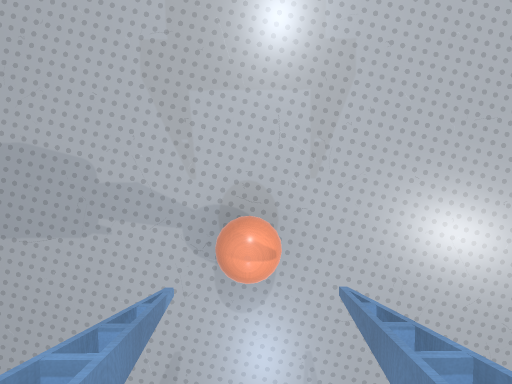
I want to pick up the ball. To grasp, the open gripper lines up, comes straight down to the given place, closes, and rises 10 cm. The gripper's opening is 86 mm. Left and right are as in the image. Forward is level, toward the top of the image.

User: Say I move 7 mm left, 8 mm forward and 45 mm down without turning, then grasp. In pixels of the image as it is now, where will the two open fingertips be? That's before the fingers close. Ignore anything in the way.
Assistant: (184, 252) and (308, 251)

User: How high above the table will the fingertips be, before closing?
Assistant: 31 mm

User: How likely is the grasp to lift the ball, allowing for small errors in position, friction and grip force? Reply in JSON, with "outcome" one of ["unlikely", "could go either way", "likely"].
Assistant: {"outcome": "could go either way"}

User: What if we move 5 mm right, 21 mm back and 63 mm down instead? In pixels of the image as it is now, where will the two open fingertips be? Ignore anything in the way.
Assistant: (206, 283) and (319, 282)

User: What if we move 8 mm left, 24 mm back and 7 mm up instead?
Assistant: (153, 343) and (325, 342)

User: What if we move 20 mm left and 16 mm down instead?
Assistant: (148, 280) and (296, 279)

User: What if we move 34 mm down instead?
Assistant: (189, 269) and (322, 268)

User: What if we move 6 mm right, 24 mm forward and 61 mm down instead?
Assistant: (206, 224) and (322, 224)

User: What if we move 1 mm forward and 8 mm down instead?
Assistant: (178, 284) and (334, 283)

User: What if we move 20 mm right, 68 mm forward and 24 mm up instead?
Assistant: (201, 155) and (408, 154)

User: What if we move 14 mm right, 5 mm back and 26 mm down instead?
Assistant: (209, 281) and (347, 280)
